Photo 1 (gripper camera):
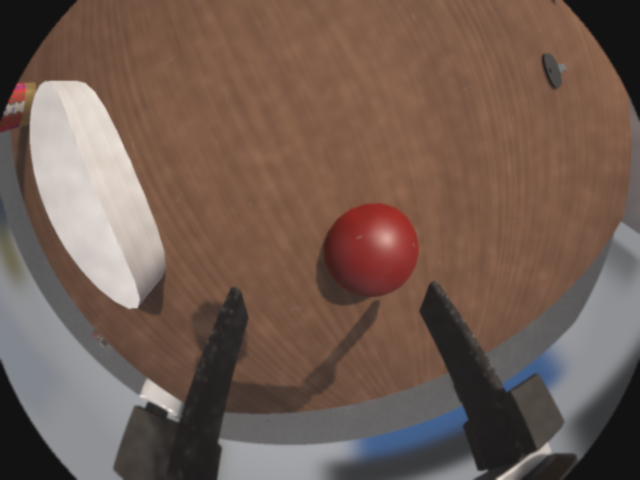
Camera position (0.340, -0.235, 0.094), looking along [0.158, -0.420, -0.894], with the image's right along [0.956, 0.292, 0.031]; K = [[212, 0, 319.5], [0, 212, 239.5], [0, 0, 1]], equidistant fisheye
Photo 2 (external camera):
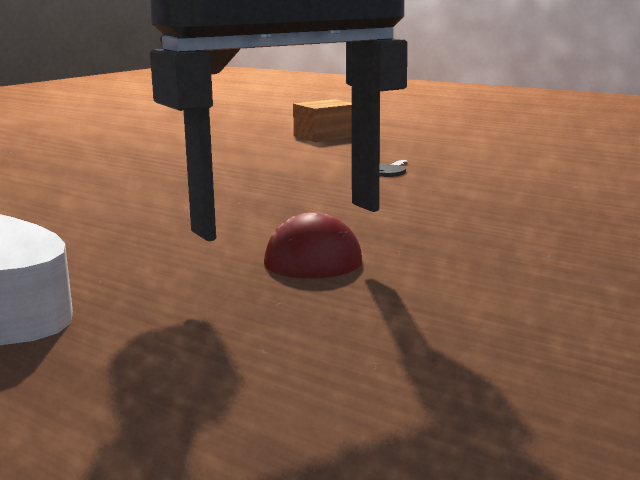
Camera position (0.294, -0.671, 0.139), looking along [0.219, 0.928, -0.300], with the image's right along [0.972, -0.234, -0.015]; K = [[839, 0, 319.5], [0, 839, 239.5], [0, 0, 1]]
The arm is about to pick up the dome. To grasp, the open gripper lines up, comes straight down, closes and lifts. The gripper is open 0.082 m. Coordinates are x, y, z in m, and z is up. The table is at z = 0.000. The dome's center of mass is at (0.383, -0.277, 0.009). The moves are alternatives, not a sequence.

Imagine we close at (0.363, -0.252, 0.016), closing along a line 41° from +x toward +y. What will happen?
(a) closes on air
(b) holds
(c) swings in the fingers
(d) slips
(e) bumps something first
a

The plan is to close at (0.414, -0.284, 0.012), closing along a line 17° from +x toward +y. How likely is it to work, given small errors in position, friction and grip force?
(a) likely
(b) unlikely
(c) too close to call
b
